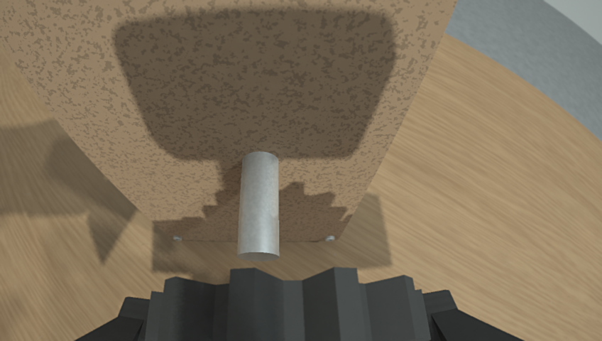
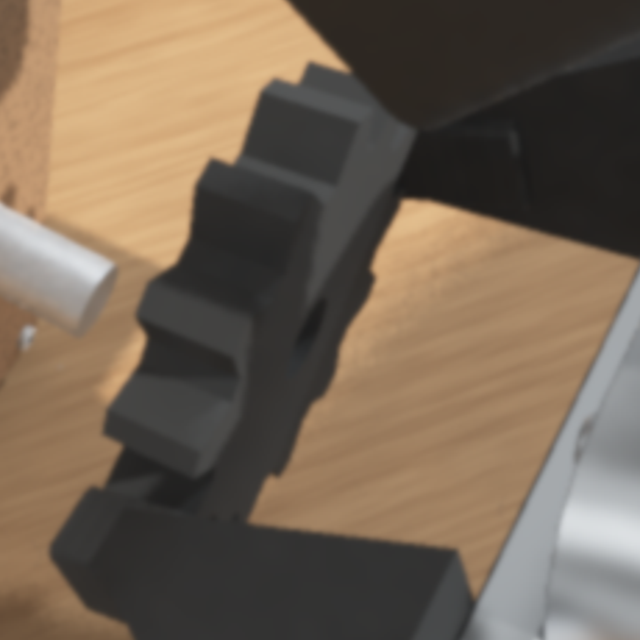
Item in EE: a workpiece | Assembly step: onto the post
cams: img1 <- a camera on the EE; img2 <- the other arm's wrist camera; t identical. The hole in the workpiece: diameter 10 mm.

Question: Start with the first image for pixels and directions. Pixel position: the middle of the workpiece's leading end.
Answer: (286, 311)

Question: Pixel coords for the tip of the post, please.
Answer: (258, 257)

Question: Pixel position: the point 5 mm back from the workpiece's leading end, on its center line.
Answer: (287, 334)

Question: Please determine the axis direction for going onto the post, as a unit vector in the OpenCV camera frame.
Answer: [-0.04, -0.87, 0.50]

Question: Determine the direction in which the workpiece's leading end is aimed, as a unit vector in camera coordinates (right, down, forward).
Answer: [-0.04, -0.77, 0.63]

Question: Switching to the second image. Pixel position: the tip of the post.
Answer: (97, 301)

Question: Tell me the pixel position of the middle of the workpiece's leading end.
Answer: (222, 304)

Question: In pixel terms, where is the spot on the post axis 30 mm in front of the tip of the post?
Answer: (328, 424)

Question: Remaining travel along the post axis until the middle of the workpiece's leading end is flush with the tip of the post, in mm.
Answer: 13.0 mm

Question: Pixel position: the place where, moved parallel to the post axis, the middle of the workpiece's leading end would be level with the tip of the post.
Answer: (126, 254)

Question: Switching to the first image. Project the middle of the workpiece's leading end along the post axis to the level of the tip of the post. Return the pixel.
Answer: (285, 254)

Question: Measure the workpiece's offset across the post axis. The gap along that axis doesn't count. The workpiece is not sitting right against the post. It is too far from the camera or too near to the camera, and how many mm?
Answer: Too near to the camera, by 2.3 mm.

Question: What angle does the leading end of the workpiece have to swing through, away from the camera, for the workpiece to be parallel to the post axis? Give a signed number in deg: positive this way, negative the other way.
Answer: -9

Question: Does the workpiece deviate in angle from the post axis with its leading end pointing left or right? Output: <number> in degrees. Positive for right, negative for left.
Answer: +1

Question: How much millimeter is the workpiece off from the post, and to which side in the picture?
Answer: 6.3 mm to the right
